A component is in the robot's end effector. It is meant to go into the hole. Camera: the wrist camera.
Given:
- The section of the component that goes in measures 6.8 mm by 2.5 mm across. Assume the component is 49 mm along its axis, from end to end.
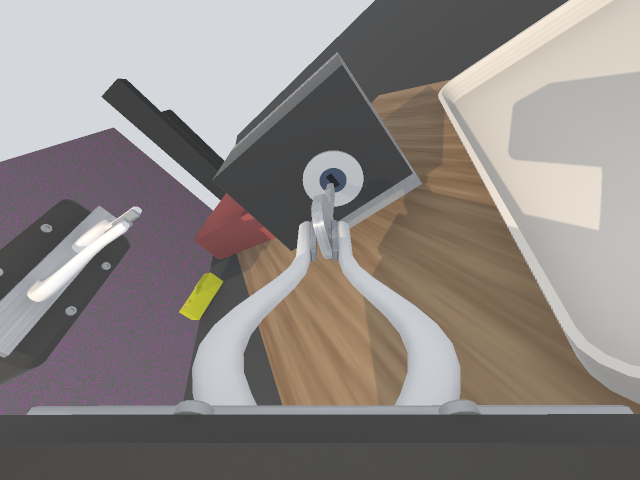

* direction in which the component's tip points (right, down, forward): [0.08, -0.53, 0.84]
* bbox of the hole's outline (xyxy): [325, 173, 340, 188]
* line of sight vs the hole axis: 26.5°
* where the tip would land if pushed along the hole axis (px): (330, 182)

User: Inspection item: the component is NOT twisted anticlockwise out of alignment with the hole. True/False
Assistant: True

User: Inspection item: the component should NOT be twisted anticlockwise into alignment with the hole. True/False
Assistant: False
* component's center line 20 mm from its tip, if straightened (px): (332, 208)
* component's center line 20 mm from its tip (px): (328, 203)

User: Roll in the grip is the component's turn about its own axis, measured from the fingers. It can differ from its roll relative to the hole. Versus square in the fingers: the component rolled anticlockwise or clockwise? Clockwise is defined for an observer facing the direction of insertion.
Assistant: anticlockwise
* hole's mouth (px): (333, 180)

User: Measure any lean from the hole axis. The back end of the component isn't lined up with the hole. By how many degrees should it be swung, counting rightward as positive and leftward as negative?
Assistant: +3.9°

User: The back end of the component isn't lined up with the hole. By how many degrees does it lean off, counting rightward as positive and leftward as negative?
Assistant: -3.9°
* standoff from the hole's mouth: 3.0 mm
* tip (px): (330, 185)
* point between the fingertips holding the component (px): (324, 224)

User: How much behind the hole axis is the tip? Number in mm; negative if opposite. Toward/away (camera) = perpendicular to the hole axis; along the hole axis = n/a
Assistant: 0.8

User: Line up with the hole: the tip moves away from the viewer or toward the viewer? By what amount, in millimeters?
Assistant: toward, 0.8 mm

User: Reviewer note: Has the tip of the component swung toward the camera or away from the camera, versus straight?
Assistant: The tip has swung 6.1° away from the camera.

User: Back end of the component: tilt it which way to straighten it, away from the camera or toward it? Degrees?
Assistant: Away from the camera, 6.1°
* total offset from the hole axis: 1.3 mm
